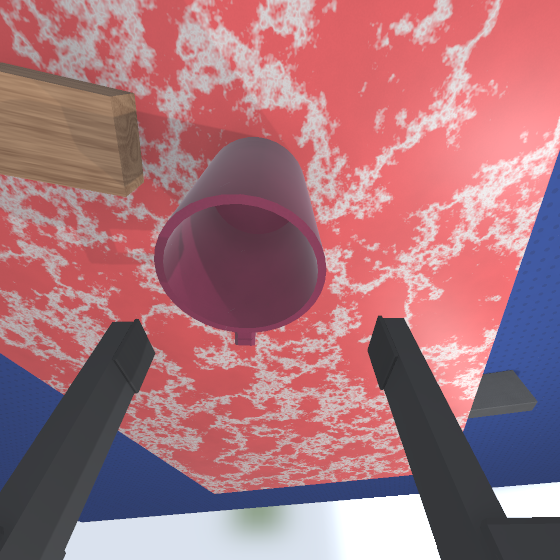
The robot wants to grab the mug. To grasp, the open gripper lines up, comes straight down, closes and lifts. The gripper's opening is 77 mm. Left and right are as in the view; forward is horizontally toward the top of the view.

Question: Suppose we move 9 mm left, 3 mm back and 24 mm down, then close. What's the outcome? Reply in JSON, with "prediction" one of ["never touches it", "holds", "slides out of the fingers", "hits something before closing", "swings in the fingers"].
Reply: {"prediction": "never touches it"}

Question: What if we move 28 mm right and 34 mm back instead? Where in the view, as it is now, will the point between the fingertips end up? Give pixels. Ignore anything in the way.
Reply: [329, 387]

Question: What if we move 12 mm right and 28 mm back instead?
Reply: [293, 380]

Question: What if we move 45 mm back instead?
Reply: [264, 401]

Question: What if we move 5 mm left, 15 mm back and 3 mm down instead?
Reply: [250, 355]
